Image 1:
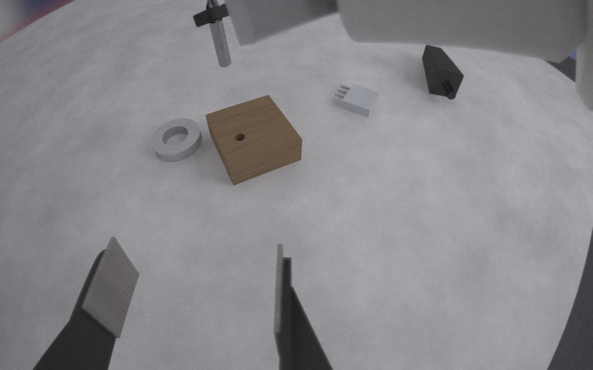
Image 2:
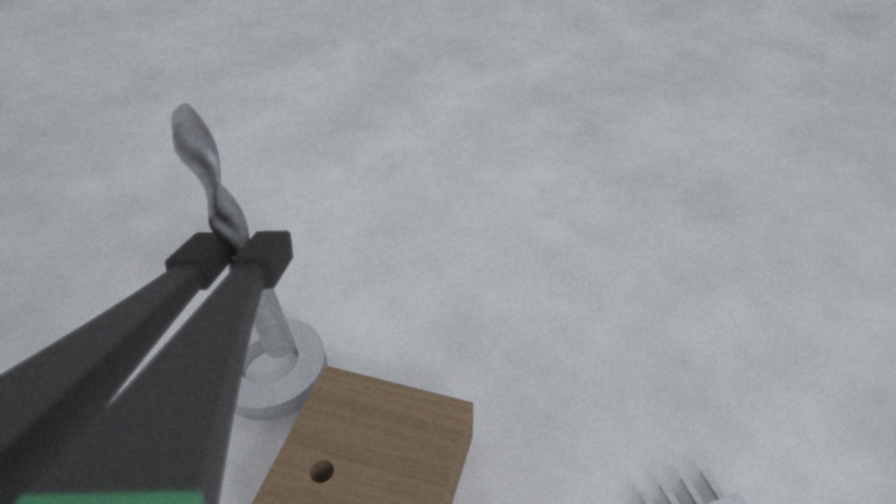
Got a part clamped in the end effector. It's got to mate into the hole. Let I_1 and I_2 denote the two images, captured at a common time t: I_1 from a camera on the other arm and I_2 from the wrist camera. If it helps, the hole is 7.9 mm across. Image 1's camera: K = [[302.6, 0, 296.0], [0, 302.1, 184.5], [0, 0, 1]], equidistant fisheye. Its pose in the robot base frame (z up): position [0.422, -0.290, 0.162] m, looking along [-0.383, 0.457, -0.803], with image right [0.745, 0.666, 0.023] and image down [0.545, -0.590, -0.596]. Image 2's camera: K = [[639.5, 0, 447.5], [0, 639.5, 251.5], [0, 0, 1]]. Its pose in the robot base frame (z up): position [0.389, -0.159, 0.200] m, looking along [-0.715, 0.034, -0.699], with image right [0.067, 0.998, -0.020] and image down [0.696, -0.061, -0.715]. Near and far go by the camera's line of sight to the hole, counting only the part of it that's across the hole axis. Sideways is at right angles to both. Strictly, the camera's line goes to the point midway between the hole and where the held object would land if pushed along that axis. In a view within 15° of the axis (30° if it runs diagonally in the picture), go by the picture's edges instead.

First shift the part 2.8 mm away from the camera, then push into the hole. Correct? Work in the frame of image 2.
Not yet. That move goes the wrong way. Swing the part's back end 3° right and 3° towards the camera, pivoting on its lower end. Shift the part 2.8 mm towards the camera. Then guide it straight in.
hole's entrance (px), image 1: [239, 137]
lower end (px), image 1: [225, 64]
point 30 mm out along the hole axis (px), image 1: [235, 105]
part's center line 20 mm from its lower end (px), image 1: [218, 36]
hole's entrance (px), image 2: [321, 471]
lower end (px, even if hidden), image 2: [281, 348]
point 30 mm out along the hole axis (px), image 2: [305, 421]
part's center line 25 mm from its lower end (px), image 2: [252, 280]
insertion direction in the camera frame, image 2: [0.02, 0.72, 0.70]
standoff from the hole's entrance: 61.5 mm
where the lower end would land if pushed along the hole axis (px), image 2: [319, 463]
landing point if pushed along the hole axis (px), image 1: [236, 136]
